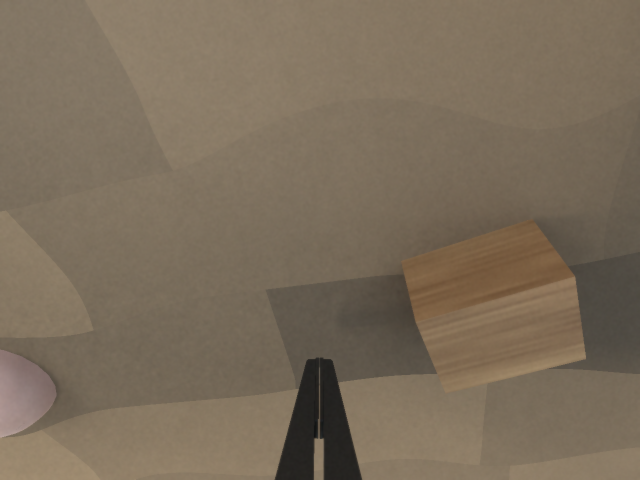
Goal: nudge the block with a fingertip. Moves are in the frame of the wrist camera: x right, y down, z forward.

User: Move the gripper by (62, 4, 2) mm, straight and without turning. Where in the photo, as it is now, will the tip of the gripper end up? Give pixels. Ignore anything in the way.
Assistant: (516, 378)

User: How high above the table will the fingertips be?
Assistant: 18 mm

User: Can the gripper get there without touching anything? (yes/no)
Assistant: no

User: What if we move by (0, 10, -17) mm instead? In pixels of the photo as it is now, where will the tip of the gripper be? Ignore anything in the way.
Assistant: (319, 423)

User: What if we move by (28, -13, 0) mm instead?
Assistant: (409, 323)
